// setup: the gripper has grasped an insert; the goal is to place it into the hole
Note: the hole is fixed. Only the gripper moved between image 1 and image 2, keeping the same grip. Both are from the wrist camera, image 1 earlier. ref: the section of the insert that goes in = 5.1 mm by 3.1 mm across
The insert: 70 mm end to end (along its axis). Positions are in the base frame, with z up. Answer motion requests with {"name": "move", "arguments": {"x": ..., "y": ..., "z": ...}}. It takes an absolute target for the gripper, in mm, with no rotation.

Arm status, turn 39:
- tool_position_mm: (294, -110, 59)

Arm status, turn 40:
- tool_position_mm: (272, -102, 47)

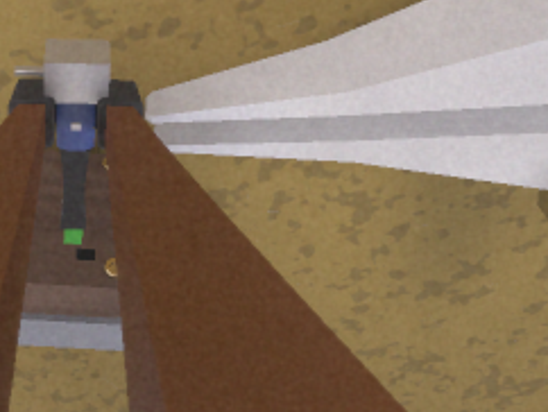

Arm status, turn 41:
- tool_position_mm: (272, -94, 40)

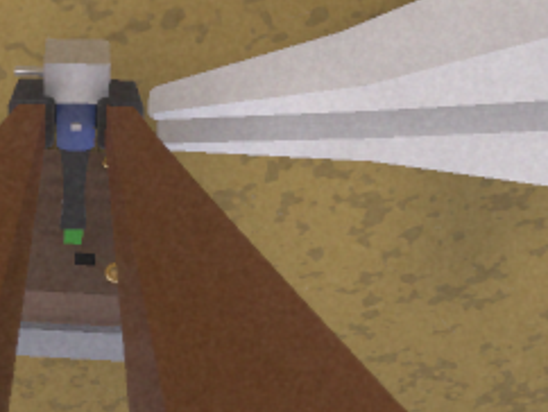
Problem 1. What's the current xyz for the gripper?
(272, -94, 40)

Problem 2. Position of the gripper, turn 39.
(294, -110, 59)
